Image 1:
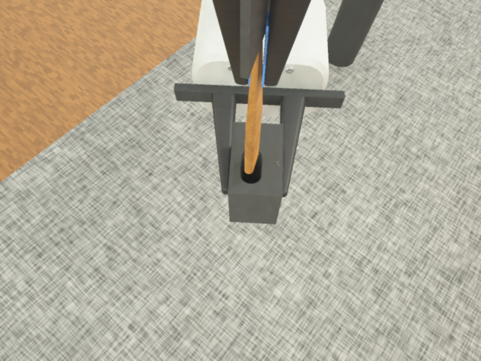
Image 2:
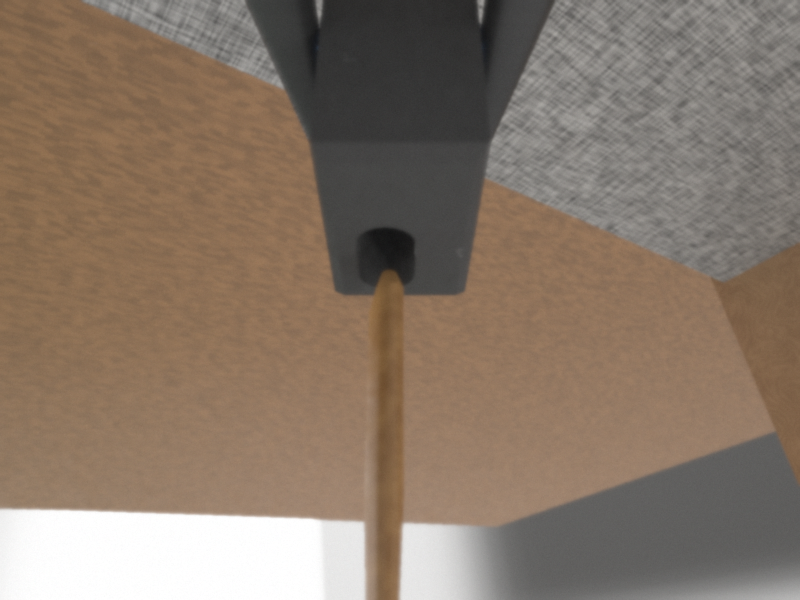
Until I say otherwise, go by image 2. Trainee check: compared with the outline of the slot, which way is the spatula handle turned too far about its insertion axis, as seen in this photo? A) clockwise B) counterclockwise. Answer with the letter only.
A
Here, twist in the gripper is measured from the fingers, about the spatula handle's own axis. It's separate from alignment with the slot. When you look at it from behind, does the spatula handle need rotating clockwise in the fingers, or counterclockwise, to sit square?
counterclockwise
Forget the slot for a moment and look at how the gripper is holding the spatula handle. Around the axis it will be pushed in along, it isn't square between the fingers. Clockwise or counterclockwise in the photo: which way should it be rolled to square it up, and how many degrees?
counterclockwise, 13 degrees
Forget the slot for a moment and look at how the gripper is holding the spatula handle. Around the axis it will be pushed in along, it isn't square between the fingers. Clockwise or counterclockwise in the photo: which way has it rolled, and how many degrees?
clockwise, 13 degrees
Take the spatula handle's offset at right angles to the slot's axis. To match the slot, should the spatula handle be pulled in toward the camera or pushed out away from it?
Pulled in
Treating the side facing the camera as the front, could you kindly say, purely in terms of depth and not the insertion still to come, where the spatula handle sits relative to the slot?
Behind it
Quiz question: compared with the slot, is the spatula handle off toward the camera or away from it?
Away from it
